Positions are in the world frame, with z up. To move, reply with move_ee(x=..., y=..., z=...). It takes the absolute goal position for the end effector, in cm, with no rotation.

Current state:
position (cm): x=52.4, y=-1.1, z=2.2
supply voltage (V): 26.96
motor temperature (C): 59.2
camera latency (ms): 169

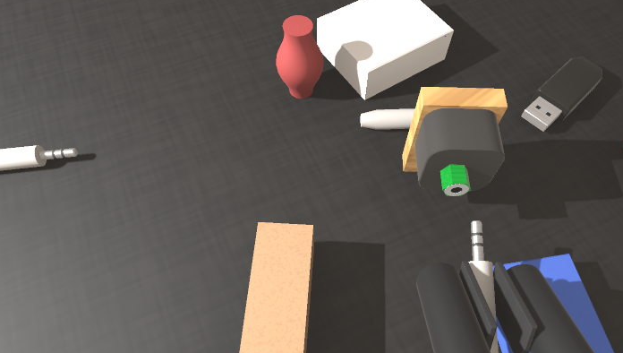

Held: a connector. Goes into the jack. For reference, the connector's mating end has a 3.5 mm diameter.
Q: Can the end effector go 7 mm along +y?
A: move_ee(x=52.4, y=-0.4, z=2.2)
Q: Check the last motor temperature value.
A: 59.2 C
